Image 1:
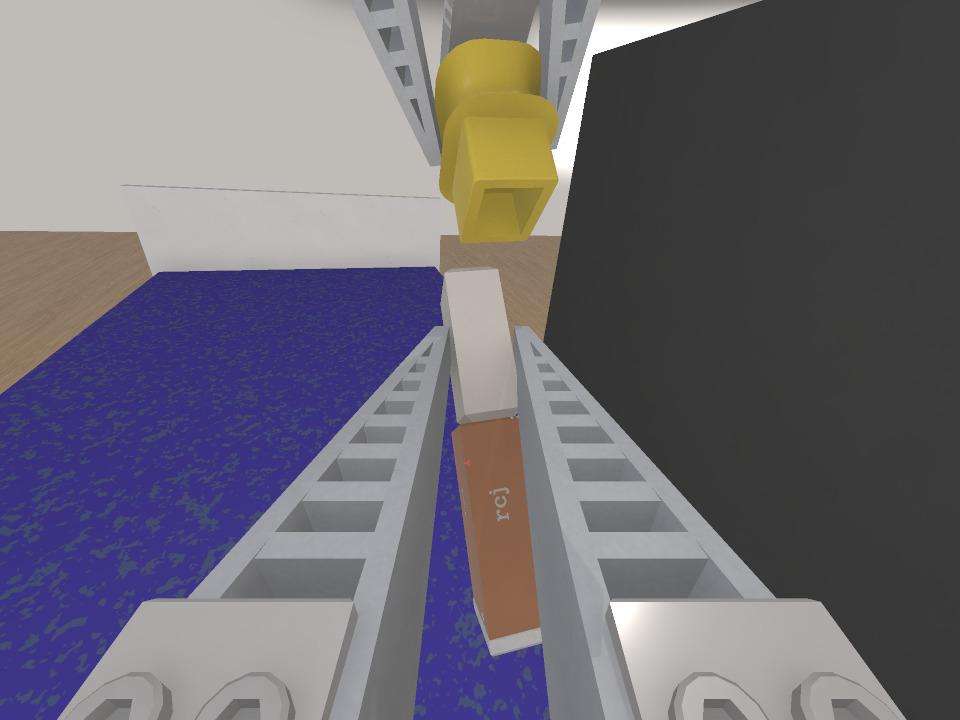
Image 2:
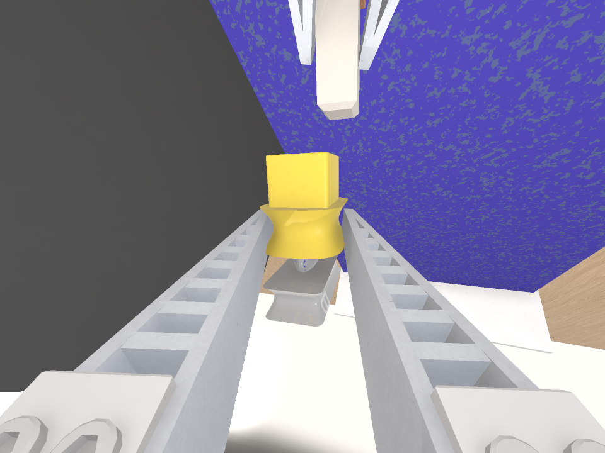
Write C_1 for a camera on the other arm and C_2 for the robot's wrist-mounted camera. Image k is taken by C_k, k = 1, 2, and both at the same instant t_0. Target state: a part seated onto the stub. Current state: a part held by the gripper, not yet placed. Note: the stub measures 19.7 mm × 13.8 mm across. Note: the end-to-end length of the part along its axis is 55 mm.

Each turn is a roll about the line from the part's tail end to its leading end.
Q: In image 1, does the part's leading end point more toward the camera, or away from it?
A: Toward
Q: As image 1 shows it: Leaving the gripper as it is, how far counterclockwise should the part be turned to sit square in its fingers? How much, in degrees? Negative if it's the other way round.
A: 15
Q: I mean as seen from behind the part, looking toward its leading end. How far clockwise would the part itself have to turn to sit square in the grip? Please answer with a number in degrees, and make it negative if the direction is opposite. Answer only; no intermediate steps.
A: 15
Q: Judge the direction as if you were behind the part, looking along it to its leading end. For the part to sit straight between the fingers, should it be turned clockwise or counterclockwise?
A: Clockwise
